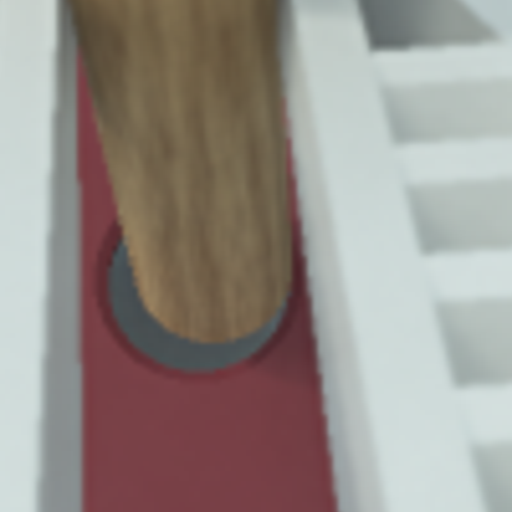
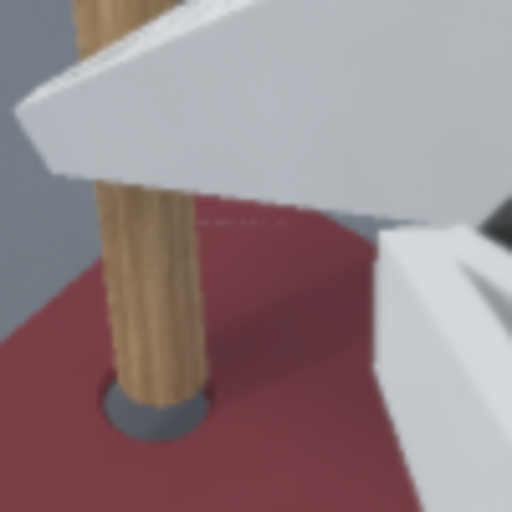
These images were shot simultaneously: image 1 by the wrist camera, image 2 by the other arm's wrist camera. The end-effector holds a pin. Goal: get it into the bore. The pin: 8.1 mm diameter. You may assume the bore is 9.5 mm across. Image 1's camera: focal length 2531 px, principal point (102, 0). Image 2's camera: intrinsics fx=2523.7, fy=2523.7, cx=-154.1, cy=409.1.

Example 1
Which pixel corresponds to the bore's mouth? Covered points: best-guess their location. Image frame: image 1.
(198, 278)
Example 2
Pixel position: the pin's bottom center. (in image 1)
(213, 271)
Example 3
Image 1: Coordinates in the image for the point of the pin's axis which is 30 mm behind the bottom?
(181, 48)
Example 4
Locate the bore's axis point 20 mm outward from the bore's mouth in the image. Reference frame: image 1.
(192, 187)
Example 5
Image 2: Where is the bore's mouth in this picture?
(156, 396)
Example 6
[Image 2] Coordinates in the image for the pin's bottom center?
(162, 379)
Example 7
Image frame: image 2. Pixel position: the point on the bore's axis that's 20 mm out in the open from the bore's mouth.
(163, 245)
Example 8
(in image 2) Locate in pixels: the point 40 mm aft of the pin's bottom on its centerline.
(128, 37)
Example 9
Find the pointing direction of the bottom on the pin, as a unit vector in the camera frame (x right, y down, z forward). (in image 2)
[0.16, 0.67, 0.72]
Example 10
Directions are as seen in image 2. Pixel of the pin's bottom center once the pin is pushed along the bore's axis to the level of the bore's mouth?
(162, 391)
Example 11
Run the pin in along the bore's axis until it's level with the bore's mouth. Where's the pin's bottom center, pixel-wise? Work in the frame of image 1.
(214, 277)
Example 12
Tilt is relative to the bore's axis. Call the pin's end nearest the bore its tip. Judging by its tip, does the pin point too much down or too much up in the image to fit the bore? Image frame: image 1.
down
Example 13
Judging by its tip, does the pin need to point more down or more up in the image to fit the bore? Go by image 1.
up
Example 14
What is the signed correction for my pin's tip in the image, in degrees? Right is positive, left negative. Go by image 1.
-2°
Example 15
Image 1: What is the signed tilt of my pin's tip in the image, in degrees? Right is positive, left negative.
2°
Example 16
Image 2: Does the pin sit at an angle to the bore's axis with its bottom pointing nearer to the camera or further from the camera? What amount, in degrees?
nearer, 2°
